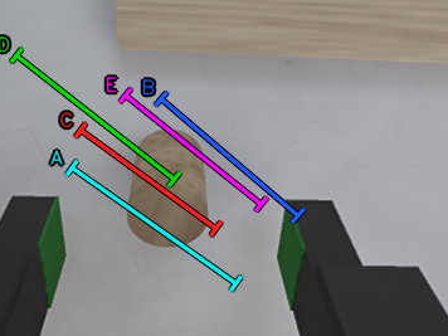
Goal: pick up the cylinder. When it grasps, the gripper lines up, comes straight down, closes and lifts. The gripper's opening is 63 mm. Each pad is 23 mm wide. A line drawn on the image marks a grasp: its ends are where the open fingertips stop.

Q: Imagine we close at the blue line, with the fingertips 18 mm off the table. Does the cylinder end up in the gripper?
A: No
